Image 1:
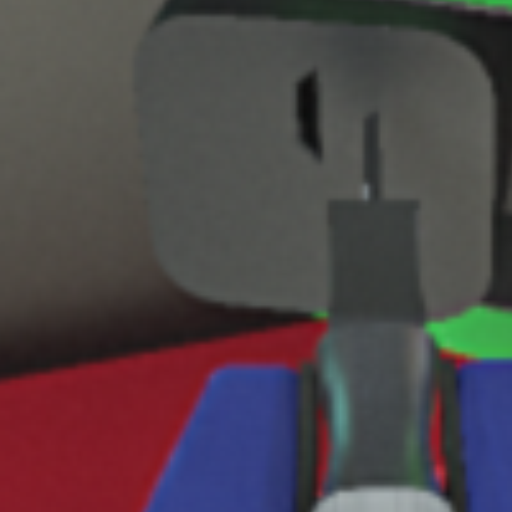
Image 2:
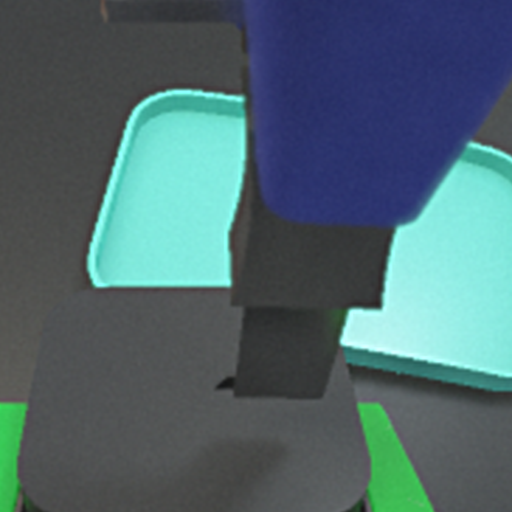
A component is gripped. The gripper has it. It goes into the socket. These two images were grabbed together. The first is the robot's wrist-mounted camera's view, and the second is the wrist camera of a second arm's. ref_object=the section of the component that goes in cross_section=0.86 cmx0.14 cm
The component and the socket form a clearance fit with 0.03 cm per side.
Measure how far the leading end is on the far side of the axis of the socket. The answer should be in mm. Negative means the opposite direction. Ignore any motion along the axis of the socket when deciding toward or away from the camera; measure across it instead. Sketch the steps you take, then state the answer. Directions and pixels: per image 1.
Image 1: leading end at (371, 146), socket at (306, 115)
Image 2: leading end at (277, 392), socket at (256, 381)
Let g be the gap along the axis, d the offset away from image 1's camera, and s the offset to the right in image 1
s ≈ 6.8 mm
In image 1 it looks 0.3 mm out along the axis: 0.57 g + 0.82 d - 0.03 s = 0.3
In image 2 it looks 2.1 mm across the axis (right is positive): -0.99 d - 0.16 s = 2.1
Solving: g = 5.5 mm, d = -3.2 mm
=> -3.2

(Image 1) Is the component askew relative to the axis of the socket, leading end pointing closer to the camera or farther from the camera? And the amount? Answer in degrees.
Farther, 3 degrees

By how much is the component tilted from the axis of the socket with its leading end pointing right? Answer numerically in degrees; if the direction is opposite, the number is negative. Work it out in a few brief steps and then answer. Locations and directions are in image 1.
Leading end at (371, 146)
30 mm back along its center line: (377, 358)
If it were straight, that would be at (301, 353)
The difference has a component of 72.4 px right
At about 12.82 px/mm, that's 72.4 / 12.82 = 5.6 mm
Its back end leans asin(5.6 / 30) = 11° that way, so its leading end points left
=> -11

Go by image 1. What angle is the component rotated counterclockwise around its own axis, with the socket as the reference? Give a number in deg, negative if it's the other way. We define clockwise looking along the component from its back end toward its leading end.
-1

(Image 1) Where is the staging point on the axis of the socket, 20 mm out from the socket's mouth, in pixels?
(257, 236)

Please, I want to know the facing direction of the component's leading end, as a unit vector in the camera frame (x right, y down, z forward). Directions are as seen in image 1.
[-0.01, -0.50, 0.87]

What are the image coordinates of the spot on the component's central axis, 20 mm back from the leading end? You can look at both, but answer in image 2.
(309, 237)

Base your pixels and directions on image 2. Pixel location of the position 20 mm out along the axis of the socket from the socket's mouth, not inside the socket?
(275, 219)

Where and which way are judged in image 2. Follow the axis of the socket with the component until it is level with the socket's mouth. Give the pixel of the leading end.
(271, 432)

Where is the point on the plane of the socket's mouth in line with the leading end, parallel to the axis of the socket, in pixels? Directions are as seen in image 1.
(381, 114)
